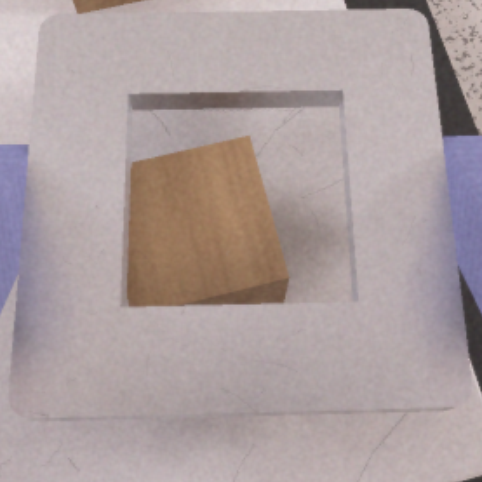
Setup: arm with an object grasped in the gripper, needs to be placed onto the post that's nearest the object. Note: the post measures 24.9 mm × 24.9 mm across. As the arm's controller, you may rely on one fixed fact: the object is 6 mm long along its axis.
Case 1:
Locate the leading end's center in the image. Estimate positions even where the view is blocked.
(238, 205)
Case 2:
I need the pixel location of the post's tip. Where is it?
(192, 222)
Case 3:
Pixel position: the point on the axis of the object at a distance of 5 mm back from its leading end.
(237, 195)
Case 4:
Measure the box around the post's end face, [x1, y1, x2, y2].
[101, 135, 289, 317]
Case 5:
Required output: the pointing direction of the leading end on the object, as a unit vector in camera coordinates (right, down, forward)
[-0.01, 0.37, 0.93]
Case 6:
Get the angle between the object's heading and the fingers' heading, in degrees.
46°
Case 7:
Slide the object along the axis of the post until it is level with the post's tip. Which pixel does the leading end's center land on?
(238, 208)
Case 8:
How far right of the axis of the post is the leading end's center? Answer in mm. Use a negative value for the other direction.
7
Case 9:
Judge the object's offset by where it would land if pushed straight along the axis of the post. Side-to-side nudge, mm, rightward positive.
-7 mm
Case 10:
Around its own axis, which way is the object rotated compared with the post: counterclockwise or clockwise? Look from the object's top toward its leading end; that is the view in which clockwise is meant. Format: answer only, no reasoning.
Clockwise
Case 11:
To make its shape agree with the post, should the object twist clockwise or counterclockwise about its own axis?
Counterclockwise
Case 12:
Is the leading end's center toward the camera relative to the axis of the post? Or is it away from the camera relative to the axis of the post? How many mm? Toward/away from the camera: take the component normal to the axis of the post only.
Away, 1 mm
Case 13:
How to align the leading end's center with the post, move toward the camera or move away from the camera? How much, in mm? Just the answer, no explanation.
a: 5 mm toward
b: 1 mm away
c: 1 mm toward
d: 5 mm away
c
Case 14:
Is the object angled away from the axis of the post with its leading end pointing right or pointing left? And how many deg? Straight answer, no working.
0°
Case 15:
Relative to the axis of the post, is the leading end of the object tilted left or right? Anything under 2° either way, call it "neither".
neither
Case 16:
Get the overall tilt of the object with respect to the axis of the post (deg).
0°
